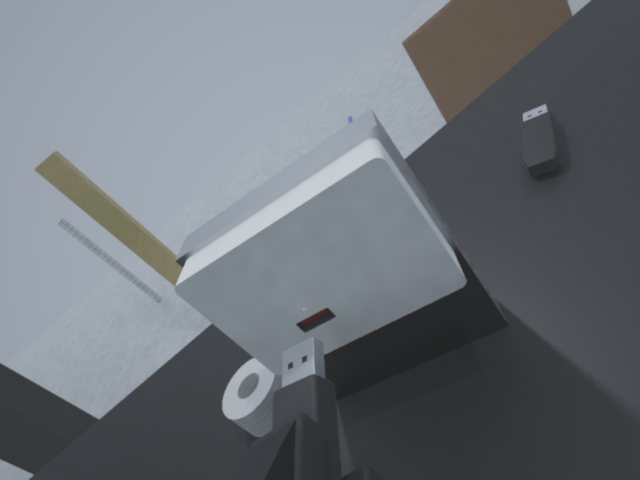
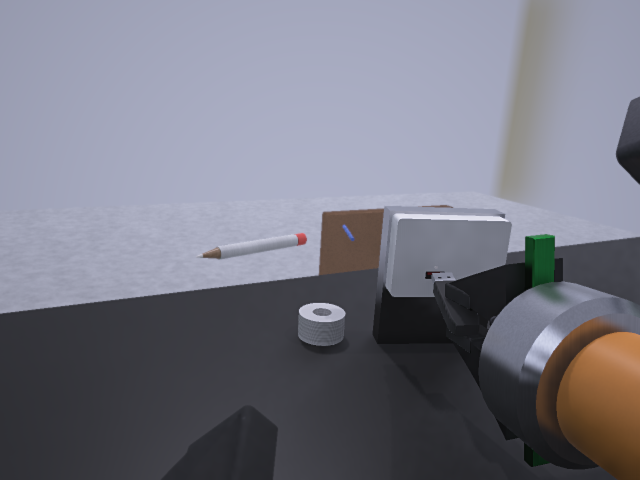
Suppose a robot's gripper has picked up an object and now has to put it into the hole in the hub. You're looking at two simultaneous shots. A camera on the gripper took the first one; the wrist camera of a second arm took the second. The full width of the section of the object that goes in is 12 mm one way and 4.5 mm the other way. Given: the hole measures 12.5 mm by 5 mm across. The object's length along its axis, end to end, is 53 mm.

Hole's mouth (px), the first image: (315, 320)
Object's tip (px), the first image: (302, 346)
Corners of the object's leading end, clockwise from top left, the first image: (281, 351), (312, 335), (323, 341), (292, 356)
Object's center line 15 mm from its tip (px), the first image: (303, 398)
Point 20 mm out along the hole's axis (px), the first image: (315, 372)
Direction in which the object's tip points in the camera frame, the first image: [-0.05, -0.72, 0.69]
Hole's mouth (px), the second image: (435, 275)
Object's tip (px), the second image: (441, 275)
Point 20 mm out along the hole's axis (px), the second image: (446, 286)
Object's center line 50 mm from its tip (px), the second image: (465, 327)
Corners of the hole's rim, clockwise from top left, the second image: (425, 271), (445, 271), (444, 279), (424, 278)
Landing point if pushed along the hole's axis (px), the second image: (433, 268)
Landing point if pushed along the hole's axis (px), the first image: (303, 313)

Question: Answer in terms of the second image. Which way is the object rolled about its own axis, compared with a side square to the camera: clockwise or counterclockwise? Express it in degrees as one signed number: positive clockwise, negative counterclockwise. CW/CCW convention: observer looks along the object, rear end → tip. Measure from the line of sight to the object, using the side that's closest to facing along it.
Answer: 26

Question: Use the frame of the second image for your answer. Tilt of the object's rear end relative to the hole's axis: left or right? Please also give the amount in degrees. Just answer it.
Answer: Left, 5 degrees

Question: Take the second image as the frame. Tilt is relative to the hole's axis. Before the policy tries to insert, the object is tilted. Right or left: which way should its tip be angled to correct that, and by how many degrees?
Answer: Left, 5 degrees

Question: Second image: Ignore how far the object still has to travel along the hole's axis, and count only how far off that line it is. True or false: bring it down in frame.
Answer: True

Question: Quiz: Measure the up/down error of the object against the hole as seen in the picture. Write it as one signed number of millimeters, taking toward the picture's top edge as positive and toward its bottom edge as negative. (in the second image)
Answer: +4.6 mm

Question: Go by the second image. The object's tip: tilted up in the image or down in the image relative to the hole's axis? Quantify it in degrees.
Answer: Up, 11 degrees

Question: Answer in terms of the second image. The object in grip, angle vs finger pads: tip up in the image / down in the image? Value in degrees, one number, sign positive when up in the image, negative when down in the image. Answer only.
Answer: 18
